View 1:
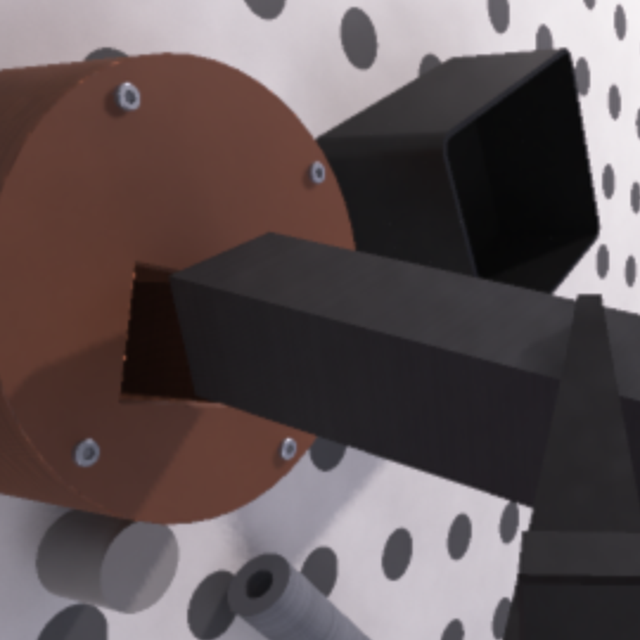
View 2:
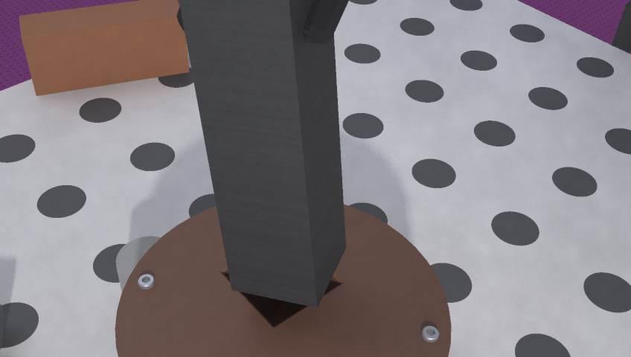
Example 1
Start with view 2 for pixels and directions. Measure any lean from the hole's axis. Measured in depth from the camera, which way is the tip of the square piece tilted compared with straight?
Toward the camera
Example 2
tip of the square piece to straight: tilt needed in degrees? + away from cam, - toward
+6.9°
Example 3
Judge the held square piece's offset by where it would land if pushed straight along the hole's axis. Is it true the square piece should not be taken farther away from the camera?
No
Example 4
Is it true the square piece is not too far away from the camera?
Yes
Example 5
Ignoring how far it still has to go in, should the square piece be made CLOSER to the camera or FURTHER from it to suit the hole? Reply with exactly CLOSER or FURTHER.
FURTHER
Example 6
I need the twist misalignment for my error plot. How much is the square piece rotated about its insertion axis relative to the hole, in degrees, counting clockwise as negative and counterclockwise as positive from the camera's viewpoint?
30.3°
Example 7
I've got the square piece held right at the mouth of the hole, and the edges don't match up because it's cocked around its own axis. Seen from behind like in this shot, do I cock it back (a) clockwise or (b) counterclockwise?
a
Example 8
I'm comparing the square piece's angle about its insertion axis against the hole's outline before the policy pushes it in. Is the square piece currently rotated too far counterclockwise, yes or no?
Yes.
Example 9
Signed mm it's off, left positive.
-3.3 mm
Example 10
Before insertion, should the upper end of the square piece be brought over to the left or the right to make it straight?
right
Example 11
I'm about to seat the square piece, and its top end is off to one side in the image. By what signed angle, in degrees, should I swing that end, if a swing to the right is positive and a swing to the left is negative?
6.2°
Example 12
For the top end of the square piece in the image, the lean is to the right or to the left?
left
